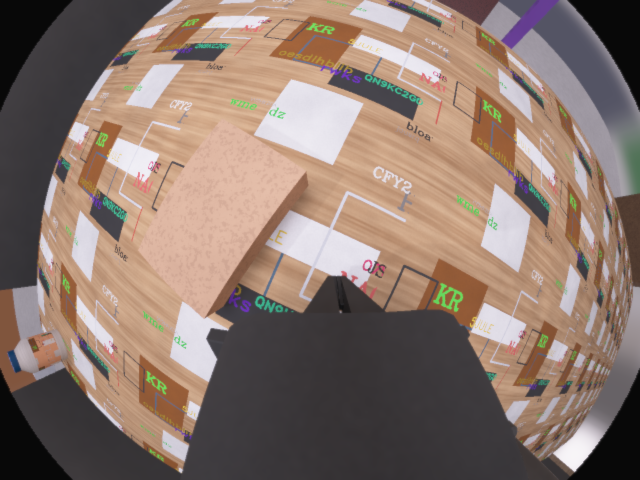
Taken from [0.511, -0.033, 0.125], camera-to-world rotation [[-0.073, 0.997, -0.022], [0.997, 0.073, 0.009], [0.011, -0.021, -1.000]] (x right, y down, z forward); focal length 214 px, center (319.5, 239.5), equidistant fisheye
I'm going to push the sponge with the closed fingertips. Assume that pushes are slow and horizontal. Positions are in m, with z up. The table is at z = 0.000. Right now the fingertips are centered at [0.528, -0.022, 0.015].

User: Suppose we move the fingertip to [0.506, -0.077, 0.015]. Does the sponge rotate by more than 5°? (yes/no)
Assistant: no
